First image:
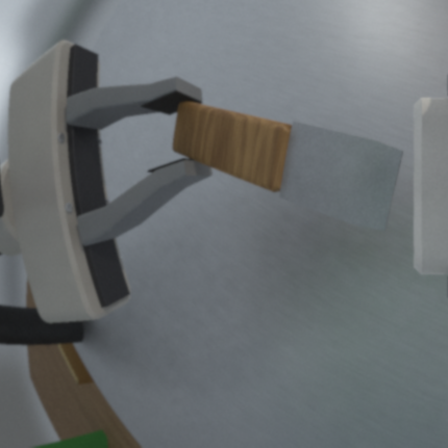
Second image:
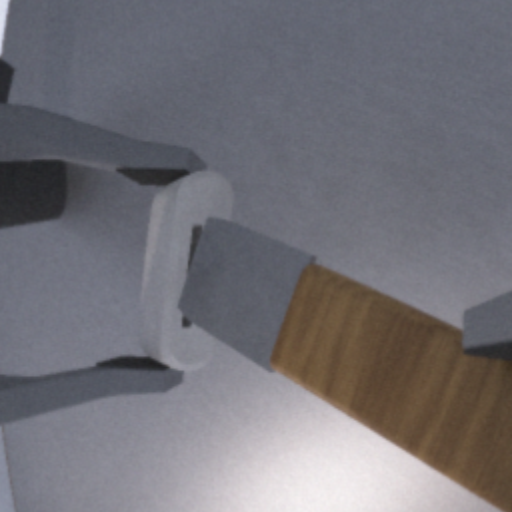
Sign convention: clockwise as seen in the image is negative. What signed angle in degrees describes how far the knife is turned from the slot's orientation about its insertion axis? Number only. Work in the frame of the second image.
-7

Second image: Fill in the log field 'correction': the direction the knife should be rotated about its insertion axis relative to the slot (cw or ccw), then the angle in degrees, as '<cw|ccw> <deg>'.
ccw 7

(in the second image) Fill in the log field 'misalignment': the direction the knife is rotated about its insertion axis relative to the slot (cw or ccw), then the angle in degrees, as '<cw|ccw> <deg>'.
cw 7

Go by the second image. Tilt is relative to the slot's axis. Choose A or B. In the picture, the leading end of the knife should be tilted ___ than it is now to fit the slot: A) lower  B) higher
A

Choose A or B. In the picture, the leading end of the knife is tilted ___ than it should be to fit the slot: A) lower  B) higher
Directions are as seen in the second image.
B

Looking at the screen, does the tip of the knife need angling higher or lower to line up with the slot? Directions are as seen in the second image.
Lower

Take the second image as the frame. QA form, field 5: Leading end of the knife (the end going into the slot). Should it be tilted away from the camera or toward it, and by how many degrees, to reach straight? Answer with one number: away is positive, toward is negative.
15°

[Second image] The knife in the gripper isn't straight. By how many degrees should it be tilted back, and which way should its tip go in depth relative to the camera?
15°, tip away from the camera

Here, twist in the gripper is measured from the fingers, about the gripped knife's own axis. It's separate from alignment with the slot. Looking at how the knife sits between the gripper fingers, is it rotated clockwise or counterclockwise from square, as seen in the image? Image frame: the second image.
Counterclockwise

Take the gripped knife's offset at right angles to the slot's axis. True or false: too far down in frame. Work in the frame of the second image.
False

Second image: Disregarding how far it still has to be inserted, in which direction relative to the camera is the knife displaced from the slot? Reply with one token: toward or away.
toward
